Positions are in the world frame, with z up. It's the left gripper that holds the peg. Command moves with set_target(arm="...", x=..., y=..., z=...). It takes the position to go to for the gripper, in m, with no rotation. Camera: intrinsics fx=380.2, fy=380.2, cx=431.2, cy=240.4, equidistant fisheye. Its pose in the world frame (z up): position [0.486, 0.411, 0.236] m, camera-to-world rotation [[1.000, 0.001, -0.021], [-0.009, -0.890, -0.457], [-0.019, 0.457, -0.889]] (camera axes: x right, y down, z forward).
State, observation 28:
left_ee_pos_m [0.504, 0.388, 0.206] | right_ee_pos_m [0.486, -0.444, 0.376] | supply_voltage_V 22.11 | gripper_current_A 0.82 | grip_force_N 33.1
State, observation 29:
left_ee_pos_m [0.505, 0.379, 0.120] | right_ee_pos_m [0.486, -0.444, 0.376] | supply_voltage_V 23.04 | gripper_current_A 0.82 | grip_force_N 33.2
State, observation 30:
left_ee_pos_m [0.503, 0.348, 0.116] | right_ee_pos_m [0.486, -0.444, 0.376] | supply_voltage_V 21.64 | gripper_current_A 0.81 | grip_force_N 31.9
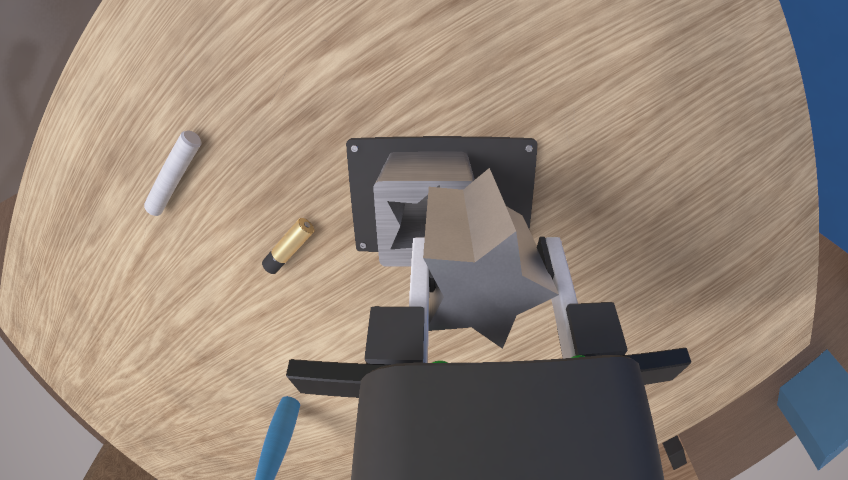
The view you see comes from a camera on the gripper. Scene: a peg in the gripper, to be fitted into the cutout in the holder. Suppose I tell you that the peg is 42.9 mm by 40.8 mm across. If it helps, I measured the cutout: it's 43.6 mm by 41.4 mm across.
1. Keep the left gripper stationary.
set_target(arm="left", x=0.503, y=0.348, z=0.116)
